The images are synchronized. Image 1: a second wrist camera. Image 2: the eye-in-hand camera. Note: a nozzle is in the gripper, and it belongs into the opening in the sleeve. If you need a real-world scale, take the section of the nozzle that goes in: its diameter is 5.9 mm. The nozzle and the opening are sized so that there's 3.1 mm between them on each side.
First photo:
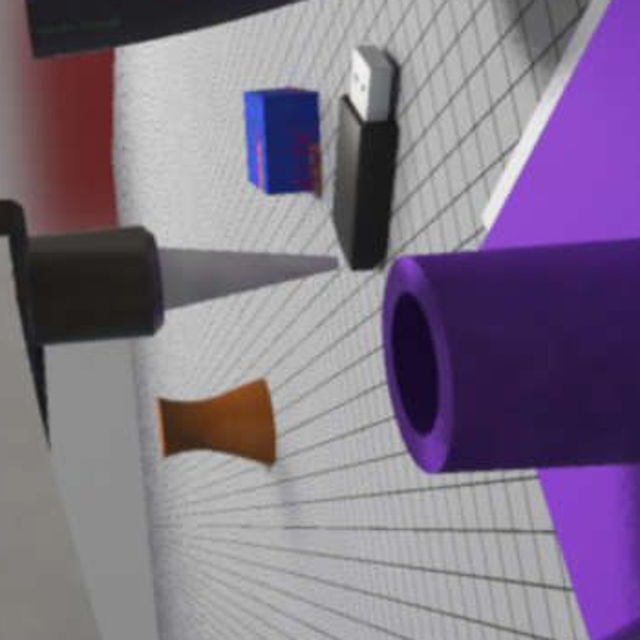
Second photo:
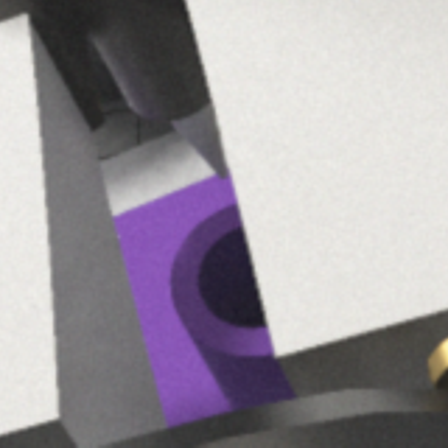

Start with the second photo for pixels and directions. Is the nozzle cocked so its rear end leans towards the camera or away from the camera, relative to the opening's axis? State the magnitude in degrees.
towards, 1°
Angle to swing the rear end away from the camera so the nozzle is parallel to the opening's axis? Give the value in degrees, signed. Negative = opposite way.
+1
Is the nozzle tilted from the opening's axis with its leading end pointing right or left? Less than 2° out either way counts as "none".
none
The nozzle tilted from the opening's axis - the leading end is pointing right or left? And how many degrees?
right, 1°
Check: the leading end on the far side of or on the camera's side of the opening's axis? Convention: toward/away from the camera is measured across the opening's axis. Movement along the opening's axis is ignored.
far side
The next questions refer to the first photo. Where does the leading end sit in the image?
(337, 262)
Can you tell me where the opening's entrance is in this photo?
(413, 363)
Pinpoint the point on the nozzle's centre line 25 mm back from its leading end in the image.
(53, 289)
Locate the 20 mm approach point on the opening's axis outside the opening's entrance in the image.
(170, 379)
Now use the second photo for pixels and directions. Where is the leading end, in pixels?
(223, 174)
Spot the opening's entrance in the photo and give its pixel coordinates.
(255, 274)
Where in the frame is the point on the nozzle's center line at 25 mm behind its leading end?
(145, 27)
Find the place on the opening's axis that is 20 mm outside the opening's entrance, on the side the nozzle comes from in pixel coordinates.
(196, 159)
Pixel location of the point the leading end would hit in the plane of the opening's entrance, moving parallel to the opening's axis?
(236, 198)
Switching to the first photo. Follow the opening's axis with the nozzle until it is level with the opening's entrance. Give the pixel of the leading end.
(390, 258)
